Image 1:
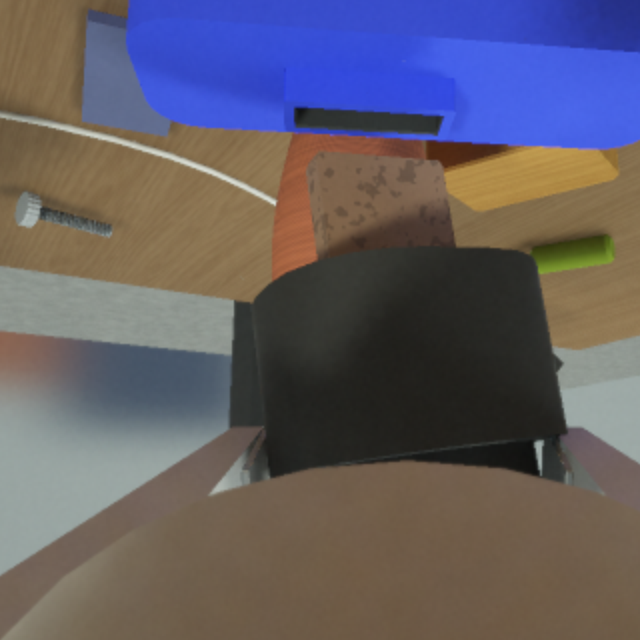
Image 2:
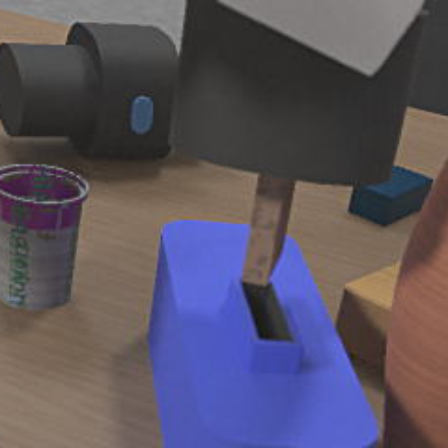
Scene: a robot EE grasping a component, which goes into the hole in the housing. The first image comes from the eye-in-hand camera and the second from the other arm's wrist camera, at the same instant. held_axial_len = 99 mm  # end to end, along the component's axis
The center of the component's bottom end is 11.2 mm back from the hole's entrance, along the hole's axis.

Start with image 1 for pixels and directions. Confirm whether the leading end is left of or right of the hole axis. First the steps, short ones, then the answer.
Leading end at [375, 162], hole at [368, 121]
Gap along the axis ≈ 11.2 mm
Pushed straight in, it lands at [375, 115]
Its miss has a component of 6.6 px right
Scale that way ≈ 4.43 px/mm
Offset = 6.6 / 4.43 = 1.5 mm
=> right

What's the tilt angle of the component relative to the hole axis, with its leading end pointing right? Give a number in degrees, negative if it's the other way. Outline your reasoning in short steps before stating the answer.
Leading end at [375, 162]
50 mm back along its center line: [407, 384]
If it were straight, that would be at [374, 385]
The difference has a component of 33.0 px right
At about 4.81 px/mm, that's 33.0 / 4.81 = 6.9 mm
Its tail end leans asin(6.9 / 50) = 8° that way, so its leading end points left
=> -8

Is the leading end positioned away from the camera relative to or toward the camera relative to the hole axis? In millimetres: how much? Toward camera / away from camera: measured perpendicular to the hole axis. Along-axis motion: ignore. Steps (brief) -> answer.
Image 1: leading end at [375, 162], hole at [368, 121]
Image 2: leading end at [262, 267], hole at [265, 309]
Let g be the gap along the axis, d the offset away from image 1's camera, and s the offset to the right in image 1
s ≈ 1.5 mm
In image 1 it looks 8.5 mm out along the axis: 0.88 g + 0.48 d = 8.5
In image 2 it looks -3.0 mm across the axis (right is positive): 0.94 d - 0.34 s = -3.0
Solving: g = 11.1 mm, d = -2.6 mm
=> toward, 2.6 mm

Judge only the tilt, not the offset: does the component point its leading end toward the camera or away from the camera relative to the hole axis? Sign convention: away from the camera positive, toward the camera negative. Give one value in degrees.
-1

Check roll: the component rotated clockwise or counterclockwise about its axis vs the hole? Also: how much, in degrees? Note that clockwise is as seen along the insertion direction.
clockwise, 19°

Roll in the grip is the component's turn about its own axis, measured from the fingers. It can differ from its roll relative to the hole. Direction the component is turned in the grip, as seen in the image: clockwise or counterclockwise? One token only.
clockwise

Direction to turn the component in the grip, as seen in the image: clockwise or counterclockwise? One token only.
counterclockwise
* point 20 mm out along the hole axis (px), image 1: [368, 204]
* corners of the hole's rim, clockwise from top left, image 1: [296, 107], [442, 116], [435, 134], [296, 126]
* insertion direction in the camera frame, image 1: [-0.01, -0.98, 0.22]
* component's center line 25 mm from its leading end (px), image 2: [279, 170]
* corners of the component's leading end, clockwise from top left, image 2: [258, 251], [281, 255], [266, 286], [241, 281]
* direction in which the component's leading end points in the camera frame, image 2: [-0.13, 0.87, 0.47]
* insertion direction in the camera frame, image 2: [-0.14, 0.80, 0.59]
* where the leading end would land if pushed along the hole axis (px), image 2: [254, 306]
